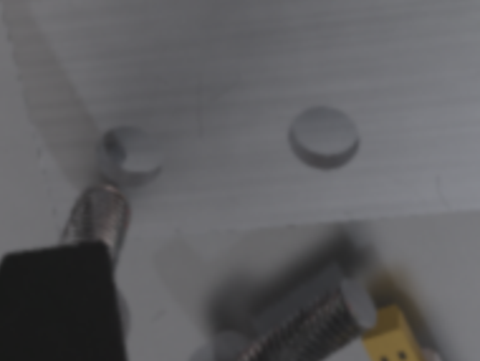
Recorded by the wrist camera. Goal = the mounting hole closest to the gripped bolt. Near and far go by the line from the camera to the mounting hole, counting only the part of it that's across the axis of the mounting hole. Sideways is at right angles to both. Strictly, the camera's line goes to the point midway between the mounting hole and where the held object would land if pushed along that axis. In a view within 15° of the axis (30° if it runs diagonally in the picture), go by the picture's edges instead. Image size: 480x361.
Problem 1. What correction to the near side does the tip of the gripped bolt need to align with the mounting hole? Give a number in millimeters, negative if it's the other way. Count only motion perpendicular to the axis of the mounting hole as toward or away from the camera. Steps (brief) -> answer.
Tip at [103, 210], mounting hole at [129, 157]
Gap along the axis ≈ 3.7 mm
Pushed straight in, it lands at [109, 197]
Its miss has a component of 45.3 px to the far side
Scale that way ≈ 5.12 px/mm
Offset = 45.3 / 5.12 = 8.8 mm
=> 8.8

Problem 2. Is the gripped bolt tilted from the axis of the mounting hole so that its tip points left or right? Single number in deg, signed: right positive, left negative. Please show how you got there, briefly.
Tip at [103, 210]
10 mm back along its center line: [91, 244]
If it were straight, that would be at [87, 246]
The difference has a component of 2.7 px right
At about 6.34 px/mm, that's 2.7 / 6.34 = 0.4 mm
Its tail end leans asin(0.4 / 10) = 2° that way, so its tip points left
=> -2

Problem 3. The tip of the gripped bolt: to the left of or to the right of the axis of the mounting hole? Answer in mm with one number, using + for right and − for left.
-0.3

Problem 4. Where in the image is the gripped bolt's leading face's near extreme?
[113, 186]

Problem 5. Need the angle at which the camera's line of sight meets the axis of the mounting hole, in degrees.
34 deg

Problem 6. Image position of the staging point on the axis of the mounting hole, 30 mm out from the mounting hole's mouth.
[80, 267]
